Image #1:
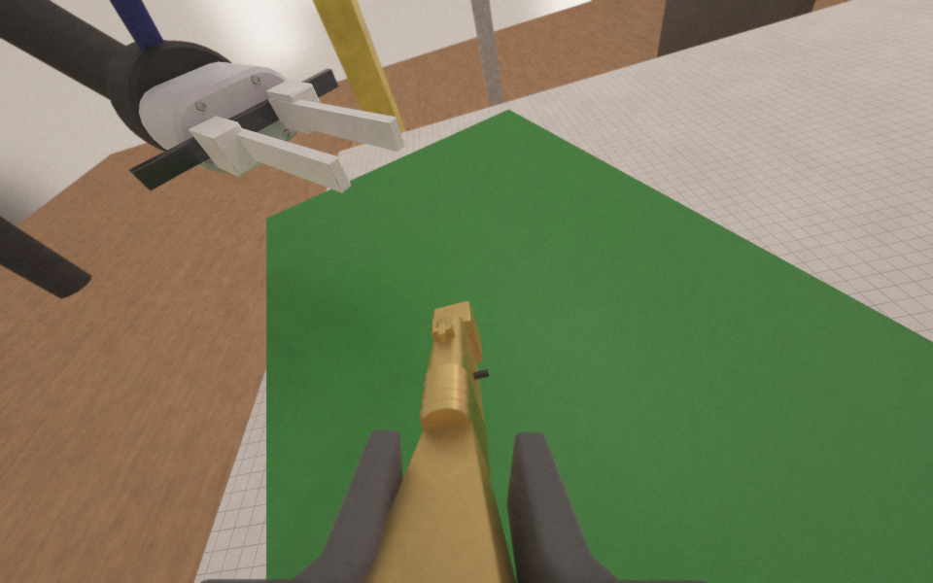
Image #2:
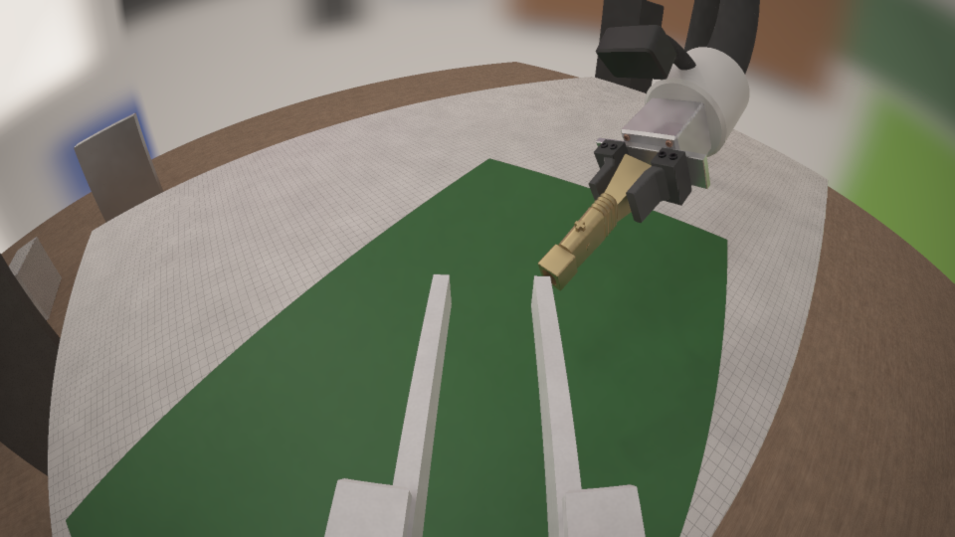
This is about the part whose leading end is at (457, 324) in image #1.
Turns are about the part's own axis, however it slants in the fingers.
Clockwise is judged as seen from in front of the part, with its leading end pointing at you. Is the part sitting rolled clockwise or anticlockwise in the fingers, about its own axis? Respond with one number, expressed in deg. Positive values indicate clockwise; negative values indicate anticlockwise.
17.2
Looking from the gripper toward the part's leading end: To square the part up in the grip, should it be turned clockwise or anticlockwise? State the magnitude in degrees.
Clockwise, 17.2°
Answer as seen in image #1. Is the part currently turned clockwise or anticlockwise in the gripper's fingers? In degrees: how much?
Anticlockwise, 17.2°
